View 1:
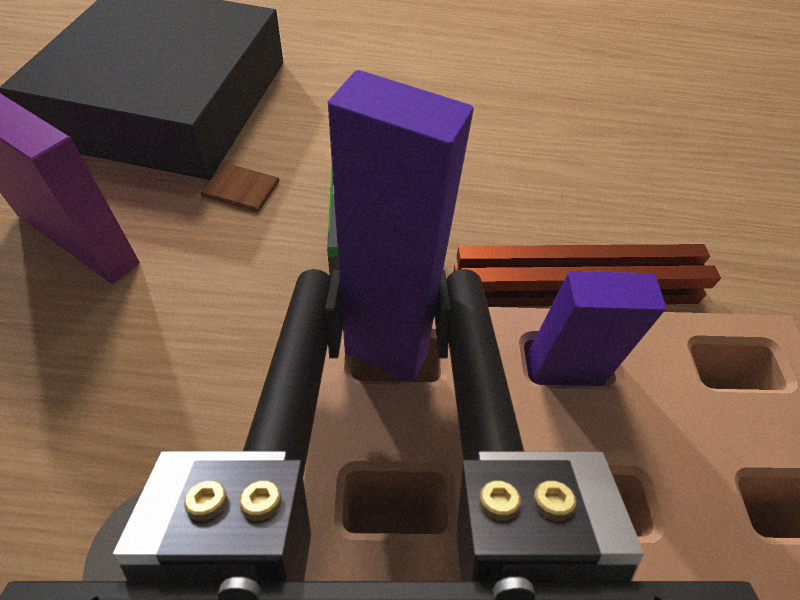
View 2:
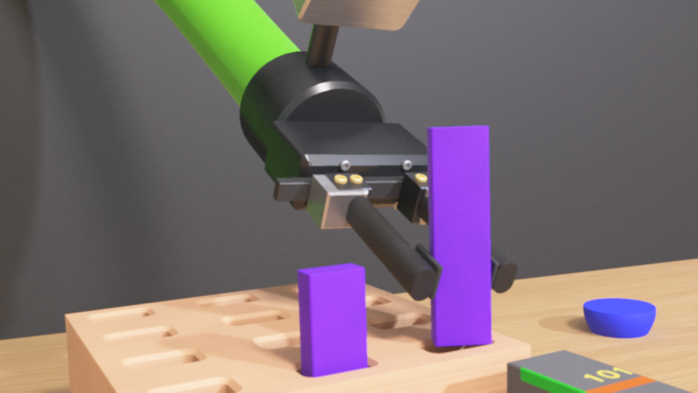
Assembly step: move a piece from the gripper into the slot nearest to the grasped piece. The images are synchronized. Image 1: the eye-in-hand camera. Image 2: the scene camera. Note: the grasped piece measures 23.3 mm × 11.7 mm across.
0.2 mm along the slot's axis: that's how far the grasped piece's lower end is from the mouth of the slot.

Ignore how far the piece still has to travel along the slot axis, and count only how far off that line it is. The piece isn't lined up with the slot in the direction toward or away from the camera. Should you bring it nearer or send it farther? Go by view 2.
Nearer

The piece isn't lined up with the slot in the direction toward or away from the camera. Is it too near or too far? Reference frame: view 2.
Too far

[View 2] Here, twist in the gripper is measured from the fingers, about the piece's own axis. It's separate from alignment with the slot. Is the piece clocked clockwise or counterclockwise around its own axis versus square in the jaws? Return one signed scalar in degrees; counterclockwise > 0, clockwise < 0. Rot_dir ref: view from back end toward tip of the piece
-24

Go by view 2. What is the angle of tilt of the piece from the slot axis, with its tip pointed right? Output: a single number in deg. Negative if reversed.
0

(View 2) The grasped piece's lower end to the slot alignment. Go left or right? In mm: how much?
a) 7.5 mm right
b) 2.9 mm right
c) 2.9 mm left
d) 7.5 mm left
c

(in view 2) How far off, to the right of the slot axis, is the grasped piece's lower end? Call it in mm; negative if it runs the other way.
2.9

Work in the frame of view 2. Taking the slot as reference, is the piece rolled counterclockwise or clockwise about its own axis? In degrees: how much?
clockwise, 24 degrees
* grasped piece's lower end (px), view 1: [386, 353]
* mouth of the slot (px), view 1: [396, 355]
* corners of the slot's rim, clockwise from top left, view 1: [352, 331], [439, 333], [442, 379], [350, 377]
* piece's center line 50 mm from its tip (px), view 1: [392, 247]
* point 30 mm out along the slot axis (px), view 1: [401, 299]
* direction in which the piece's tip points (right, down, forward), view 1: [-0.05, 0.57, 0.82]
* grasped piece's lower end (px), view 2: [461, 341]
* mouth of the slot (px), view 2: [453, 342]
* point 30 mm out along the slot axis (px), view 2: [452, 270]
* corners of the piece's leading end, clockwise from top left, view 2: [430, 338], [486, 336], [492, 344], [435, 346]
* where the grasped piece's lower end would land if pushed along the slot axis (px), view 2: [461, 341]
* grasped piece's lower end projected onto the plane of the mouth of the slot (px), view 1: [385, 353]
